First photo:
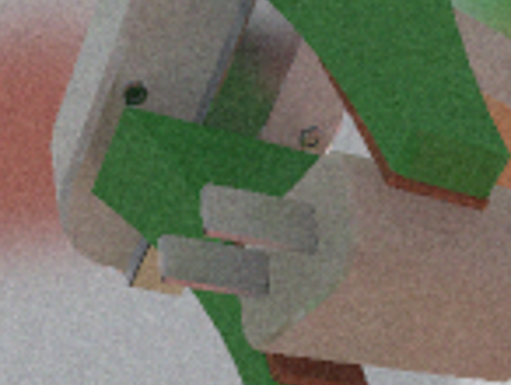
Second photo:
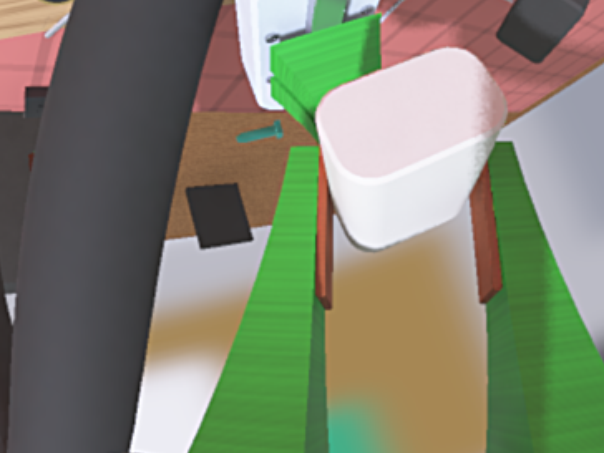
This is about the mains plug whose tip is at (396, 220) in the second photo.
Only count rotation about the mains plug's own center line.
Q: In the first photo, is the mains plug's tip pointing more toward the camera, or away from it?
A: Toward
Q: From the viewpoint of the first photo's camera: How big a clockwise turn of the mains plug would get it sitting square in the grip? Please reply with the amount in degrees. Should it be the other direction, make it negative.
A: -24
